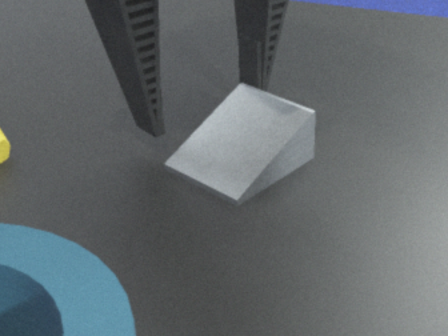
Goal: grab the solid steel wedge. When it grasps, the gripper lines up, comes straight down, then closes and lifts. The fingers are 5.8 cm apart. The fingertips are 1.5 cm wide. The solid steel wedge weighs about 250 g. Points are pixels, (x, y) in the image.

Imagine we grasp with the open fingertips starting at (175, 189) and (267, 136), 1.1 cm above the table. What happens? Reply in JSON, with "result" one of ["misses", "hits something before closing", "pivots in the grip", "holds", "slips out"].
{"result": "hits something before closing"}
